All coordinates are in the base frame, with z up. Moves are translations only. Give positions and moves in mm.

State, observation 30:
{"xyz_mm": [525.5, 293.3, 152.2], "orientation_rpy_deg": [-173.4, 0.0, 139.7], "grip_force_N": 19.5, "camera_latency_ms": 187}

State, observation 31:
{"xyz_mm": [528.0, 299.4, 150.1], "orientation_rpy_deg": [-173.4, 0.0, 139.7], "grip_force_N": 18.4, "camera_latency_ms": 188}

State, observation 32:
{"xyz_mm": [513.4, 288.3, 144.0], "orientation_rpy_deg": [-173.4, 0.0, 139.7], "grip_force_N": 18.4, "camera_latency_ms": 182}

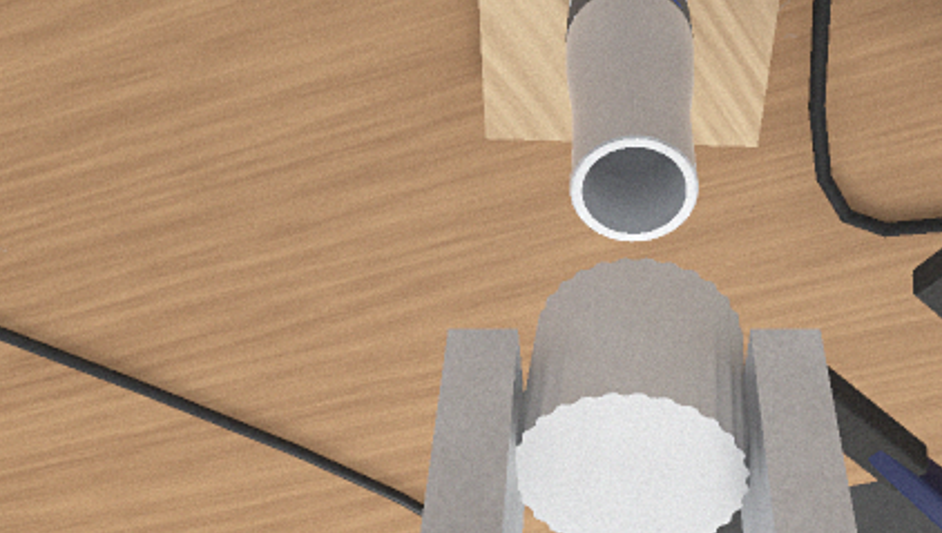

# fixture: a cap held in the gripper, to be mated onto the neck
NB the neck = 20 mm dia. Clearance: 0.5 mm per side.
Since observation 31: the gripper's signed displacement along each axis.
[-14.6, -11.1, -6.1]
